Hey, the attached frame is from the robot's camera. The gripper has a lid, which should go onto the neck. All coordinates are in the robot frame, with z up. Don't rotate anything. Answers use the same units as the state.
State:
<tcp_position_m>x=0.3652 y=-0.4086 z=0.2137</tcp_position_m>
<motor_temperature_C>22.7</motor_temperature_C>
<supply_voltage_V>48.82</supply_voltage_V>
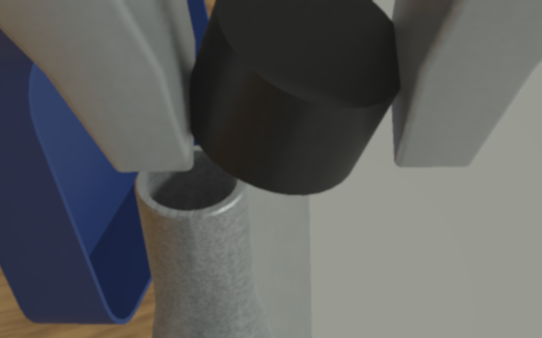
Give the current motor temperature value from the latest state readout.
22.7 C
